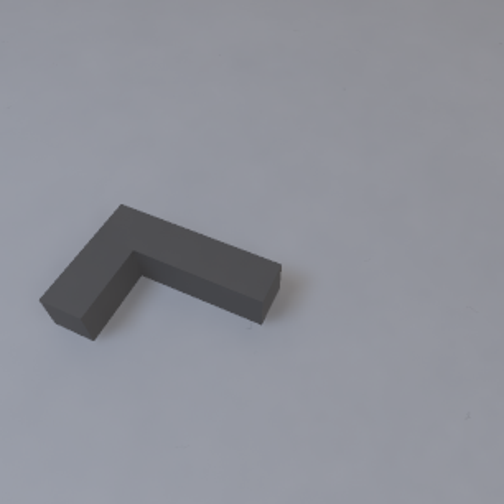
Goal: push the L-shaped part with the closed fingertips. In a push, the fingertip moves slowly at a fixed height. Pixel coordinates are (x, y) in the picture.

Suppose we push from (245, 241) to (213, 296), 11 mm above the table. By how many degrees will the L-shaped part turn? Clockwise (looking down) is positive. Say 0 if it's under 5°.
26

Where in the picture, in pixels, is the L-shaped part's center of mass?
(160, 269)

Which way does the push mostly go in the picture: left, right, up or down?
down
